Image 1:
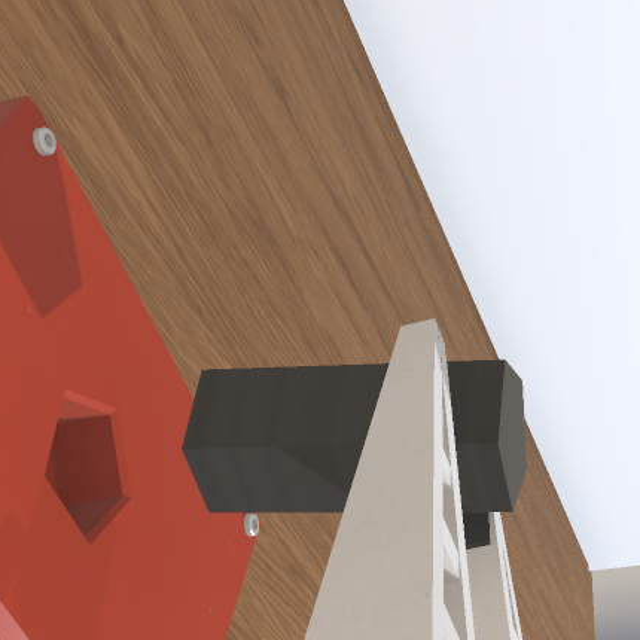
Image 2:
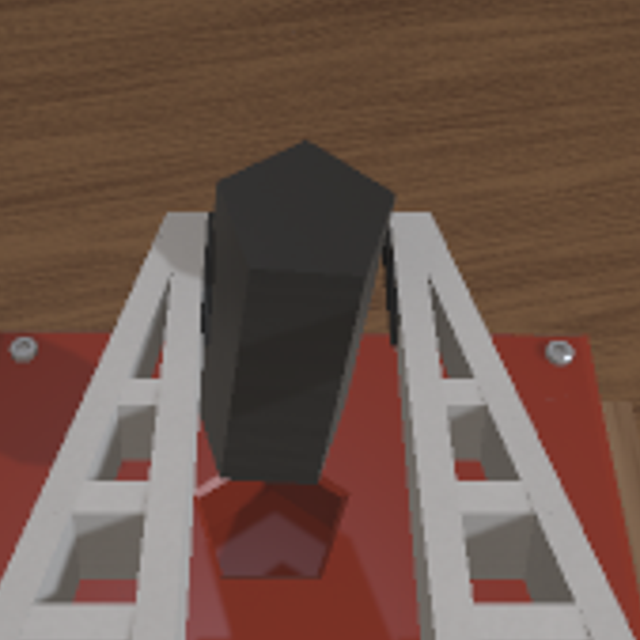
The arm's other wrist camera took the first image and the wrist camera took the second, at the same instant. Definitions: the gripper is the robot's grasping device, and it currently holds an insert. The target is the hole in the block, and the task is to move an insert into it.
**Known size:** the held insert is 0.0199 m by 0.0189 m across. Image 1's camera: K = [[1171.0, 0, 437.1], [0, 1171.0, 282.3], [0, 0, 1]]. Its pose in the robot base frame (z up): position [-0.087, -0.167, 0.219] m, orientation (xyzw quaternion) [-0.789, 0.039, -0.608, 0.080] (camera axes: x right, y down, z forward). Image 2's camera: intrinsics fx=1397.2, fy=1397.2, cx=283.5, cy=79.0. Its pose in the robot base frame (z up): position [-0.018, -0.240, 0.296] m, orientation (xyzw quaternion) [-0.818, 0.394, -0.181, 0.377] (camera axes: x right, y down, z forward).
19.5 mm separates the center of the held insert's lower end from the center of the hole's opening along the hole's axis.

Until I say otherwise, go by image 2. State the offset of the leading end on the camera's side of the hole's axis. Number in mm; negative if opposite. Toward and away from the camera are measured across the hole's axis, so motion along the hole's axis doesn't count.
-1.3
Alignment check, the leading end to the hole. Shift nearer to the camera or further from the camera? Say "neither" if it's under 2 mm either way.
neither
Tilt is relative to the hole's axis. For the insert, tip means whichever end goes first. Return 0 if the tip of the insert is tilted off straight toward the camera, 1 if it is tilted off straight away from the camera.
1
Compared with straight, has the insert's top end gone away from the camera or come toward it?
Toward
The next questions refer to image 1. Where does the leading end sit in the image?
(215, 437)
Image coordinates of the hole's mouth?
(91, 462)
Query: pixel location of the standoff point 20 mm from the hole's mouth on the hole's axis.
(216, 443)
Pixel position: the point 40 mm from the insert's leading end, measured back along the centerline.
(491, 432)
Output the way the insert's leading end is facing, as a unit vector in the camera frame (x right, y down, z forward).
[-0.97, 0.05, 0.25]
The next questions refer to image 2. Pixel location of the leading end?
(269, 423)
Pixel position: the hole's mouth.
(270, 515)
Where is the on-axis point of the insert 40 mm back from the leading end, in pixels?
(304, 227)
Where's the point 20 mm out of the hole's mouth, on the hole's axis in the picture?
(269, 428)
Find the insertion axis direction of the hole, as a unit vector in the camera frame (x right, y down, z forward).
[0.00, 0.76, 0.65]
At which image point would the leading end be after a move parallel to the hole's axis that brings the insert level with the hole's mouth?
(270, 507)
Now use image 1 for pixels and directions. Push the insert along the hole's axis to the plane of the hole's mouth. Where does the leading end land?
(94, 456)
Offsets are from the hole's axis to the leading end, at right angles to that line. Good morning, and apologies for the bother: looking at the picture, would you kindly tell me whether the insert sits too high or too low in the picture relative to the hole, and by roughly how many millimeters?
Too high, by 0.8 mm
